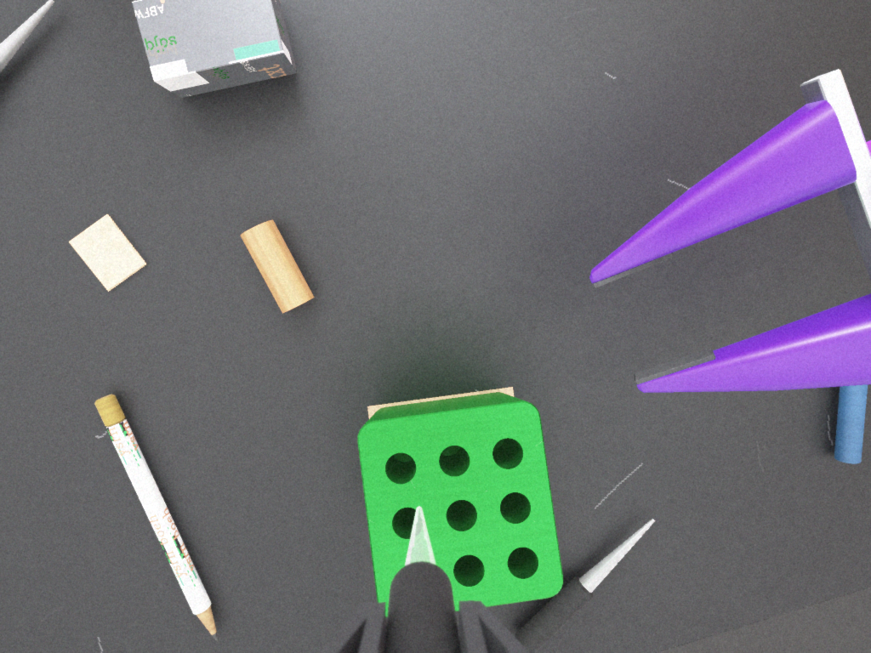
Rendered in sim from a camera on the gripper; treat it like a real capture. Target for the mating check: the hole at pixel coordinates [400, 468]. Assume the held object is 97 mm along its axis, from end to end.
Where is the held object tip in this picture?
(419, 509)

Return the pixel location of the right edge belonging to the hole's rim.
(416, 468)

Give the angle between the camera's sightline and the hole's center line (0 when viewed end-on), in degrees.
10

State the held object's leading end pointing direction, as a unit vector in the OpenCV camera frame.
[-0.03, -0.03, 1.00]

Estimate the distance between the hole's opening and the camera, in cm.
23.0 cm

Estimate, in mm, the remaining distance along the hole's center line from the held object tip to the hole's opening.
Hard to tell from nearly end-on: about 46 to 70 mm. A side view would settle it.

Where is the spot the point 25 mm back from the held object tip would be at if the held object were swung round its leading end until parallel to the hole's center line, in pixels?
(419, 534)

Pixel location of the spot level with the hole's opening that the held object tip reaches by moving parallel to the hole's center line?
(419, 476)

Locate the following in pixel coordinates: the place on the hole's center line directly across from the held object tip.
(394, 499)

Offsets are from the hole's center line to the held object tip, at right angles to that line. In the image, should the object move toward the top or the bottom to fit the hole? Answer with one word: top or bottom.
top

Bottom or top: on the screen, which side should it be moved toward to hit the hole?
top

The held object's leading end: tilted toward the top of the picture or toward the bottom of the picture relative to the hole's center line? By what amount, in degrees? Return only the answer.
5 deg up

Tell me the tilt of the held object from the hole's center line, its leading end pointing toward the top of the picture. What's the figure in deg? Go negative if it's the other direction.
+5
